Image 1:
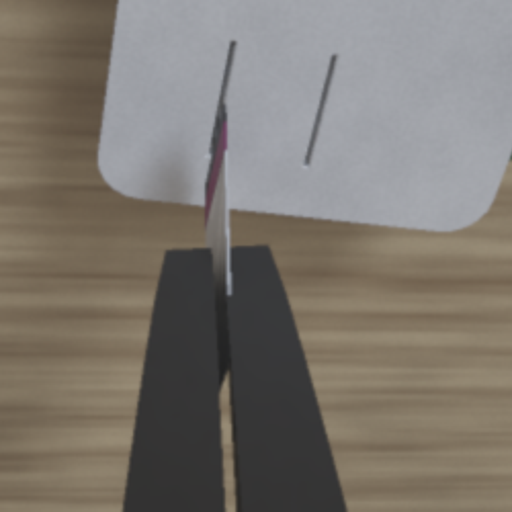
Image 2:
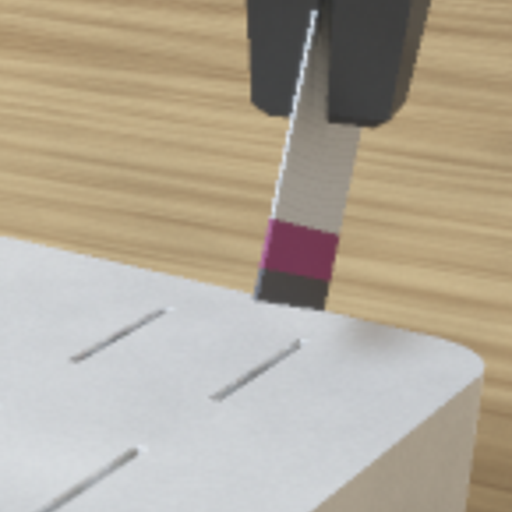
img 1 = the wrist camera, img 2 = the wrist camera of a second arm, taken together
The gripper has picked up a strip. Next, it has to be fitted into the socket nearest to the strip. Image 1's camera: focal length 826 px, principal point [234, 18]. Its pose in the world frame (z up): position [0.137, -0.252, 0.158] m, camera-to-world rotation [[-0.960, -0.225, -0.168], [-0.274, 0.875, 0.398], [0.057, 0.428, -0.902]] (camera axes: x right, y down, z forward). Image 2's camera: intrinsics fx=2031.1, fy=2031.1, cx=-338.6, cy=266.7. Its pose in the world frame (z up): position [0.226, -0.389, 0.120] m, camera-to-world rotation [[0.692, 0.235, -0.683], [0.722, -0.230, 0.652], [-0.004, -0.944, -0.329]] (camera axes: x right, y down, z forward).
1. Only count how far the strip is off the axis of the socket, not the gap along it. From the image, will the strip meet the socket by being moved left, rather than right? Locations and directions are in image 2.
Yes

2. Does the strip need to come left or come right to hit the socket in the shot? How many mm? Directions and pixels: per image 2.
Left, 2.6 mm

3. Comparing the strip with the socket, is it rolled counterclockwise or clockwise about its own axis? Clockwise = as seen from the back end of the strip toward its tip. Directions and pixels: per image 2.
Counterclockwise

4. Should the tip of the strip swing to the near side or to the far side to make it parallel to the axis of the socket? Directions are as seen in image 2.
Far side

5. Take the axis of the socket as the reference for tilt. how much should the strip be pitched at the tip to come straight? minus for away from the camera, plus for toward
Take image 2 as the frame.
-19°

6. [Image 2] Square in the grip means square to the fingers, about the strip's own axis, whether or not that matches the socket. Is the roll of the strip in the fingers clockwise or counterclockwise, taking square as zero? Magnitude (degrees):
Clockwise, 8°

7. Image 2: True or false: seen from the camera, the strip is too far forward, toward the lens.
False
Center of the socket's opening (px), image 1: [221, 100]
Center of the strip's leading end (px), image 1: [215, 145]
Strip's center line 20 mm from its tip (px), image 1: [216, 244]
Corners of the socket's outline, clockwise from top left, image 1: [230, 41], [235, 42], [213, 155], [208, 155]
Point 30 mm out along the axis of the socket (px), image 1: [229, 201]
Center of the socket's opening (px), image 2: [260, 368]
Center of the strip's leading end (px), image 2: [289, 306]
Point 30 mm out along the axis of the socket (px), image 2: [284, 132]
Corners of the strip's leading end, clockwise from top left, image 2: [253, 300], [318, 310], [323, 311], [258, 301]
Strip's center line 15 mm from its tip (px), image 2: [314, 186]
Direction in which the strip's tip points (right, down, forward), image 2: [-0.19, 0.98, 0.05]
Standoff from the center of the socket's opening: 6.7 mm
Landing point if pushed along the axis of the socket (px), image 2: [284, 356]
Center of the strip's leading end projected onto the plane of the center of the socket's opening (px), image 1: [213, 125]

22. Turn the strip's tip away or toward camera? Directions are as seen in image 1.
away

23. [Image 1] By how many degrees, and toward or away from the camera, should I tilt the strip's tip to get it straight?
19 degrees, away from the camera.
